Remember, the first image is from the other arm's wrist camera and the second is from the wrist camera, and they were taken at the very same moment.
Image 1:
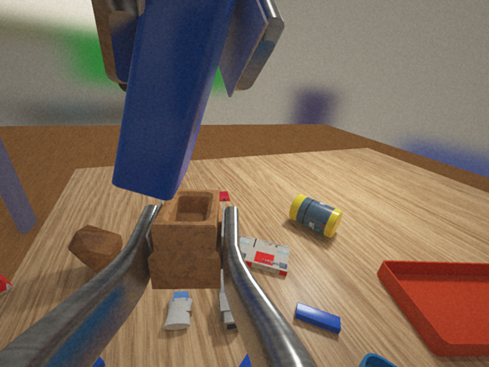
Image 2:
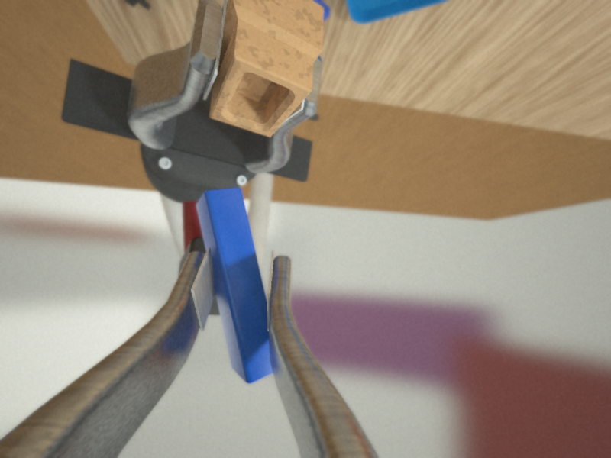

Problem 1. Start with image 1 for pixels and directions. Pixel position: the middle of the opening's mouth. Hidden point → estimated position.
(190, 204)

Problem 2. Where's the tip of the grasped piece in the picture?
(155, 177)

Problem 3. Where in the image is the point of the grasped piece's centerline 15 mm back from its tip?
(173, 102)

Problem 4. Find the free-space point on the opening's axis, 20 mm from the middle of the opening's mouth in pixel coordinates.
(187, 143)

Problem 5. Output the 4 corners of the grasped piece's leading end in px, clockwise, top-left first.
(107, 185), (143, 157), (187, 171), (170, 203)

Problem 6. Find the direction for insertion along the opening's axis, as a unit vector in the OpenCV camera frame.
[-0.06, 0.91, 0.40]

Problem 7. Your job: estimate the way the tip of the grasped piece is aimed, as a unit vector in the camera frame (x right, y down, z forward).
[-0.36, 0.87, 0.35]

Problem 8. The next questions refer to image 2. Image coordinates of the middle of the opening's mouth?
(256, 106)

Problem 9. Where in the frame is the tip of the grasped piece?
(217, 196)

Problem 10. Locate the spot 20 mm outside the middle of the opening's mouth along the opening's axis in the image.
(250, 183)

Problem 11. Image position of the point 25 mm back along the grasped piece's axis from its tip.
(236, 279)

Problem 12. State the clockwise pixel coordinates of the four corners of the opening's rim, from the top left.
(245, 74), (292, 94), (264, 129), (224, 116)

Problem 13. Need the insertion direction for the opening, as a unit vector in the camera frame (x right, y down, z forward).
[0.04, -0.98, 0.20]

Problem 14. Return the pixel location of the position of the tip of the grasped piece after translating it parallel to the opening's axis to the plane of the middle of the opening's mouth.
(223, 139)

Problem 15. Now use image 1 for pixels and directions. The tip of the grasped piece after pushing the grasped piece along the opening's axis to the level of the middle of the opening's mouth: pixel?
(163, 248)

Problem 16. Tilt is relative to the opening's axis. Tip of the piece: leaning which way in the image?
Left

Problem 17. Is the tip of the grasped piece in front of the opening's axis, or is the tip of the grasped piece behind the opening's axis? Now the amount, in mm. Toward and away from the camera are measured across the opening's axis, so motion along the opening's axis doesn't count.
20 mm in front

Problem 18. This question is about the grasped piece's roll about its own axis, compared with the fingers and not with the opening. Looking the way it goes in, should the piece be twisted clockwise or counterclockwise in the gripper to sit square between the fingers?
It should be twisted counterclockwise in the gripper.

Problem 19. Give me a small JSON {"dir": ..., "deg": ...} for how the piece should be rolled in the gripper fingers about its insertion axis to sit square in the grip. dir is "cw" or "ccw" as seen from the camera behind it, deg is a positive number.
{"dir": "ccw", "deg": 26}

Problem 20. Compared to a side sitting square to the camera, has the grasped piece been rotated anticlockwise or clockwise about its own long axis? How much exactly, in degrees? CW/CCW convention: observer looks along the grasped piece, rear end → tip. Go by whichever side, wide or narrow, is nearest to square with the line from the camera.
12 deg clockwise

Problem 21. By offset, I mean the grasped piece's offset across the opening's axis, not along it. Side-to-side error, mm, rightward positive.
-8 mm

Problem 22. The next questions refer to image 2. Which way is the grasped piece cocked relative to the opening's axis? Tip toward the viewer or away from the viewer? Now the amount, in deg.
4 deg toward

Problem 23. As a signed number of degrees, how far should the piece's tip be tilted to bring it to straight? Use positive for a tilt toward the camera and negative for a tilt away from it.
-4°
